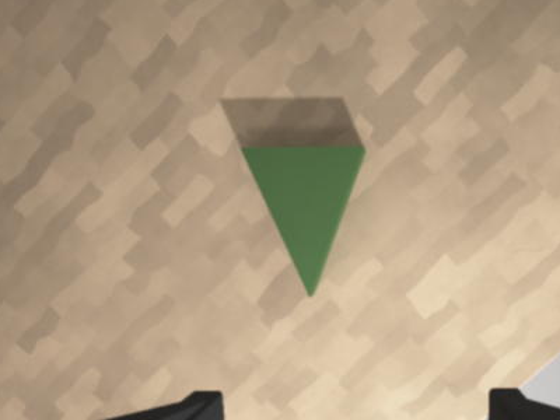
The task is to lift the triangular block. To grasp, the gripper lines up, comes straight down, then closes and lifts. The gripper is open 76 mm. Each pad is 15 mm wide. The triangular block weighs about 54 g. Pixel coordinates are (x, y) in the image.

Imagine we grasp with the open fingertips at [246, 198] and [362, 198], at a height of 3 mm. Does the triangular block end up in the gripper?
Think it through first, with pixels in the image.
Way in: clear.
The fingers overlap it by 14 mm from their tips.
Width at the pads: 59 mm
Once gripped, the pads press on it about 20° from head-on.
Weight: about 54 g
Center of mass: [307, 200], 2 mm horizontally from the middle of where it's gripped
The pads can hold that.
Answer: Yes
